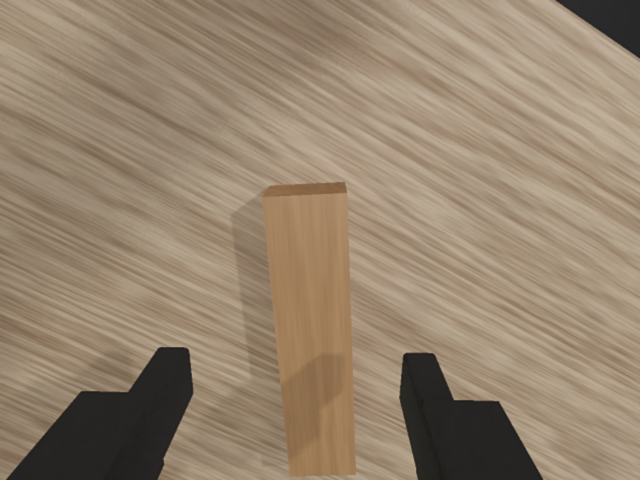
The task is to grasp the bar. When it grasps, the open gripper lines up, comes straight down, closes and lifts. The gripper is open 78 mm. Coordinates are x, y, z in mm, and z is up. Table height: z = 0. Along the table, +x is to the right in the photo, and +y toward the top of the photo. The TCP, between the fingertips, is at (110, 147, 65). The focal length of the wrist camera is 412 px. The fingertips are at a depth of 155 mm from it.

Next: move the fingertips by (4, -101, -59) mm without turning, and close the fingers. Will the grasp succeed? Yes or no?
Yes
